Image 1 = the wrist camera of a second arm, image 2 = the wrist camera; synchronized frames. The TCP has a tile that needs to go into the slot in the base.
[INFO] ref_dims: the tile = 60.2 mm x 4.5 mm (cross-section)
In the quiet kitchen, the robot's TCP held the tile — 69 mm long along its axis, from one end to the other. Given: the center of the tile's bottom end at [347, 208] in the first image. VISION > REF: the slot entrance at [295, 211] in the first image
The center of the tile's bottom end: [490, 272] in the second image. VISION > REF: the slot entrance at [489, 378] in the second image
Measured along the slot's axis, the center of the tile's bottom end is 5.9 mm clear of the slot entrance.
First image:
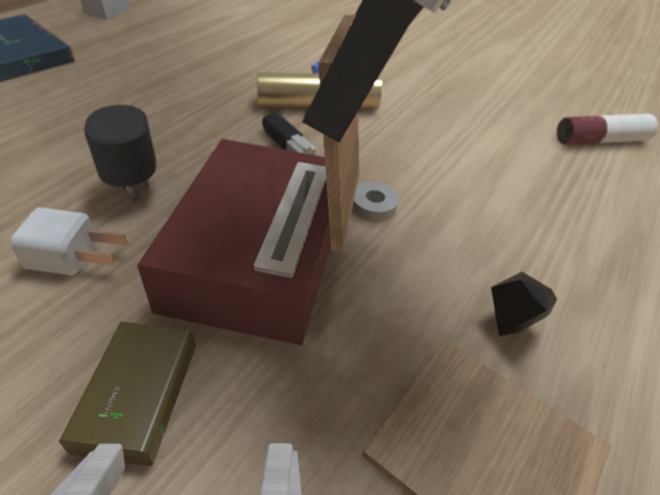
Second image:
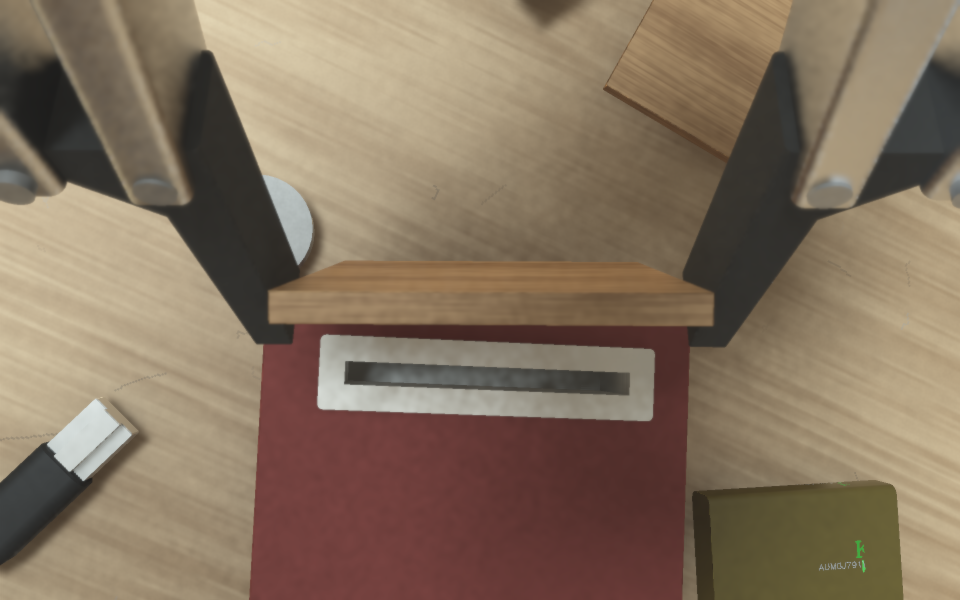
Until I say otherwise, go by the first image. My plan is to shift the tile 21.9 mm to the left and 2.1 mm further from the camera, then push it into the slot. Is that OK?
Not yet. Swing the tile's rear end 8° to the right and 8° nearer to the camera, pivoting on its leading end. Turn it 3° clockwise, as seen from its rear end. Then make that move, and slide it straight in.
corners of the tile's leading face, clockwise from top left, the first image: [350, 173], [359, 173], [343, 251], [331, 251]
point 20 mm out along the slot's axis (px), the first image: [296, 173]
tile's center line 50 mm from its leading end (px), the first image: [341, 91]
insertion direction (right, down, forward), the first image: [-0.08, 0.70, 0.71]
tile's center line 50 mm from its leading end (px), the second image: [490, 295]
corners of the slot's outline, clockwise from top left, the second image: [345, 360], [630, 372], [629, 395], [344, 384]
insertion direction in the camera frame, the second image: [-0.11, 0.05, 0.99]
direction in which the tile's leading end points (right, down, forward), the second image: [0.01, -0.10, 0.99]
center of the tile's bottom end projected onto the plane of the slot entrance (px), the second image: [487, 274]
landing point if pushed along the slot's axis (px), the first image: [345, 218]
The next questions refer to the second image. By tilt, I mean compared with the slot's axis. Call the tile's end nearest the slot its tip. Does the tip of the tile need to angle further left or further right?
Further left
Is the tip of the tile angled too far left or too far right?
Too far right
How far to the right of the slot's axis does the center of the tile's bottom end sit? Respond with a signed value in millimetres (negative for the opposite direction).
-0.4
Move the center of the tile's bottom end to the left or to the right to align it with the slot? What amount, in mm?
right, 0.4 mm
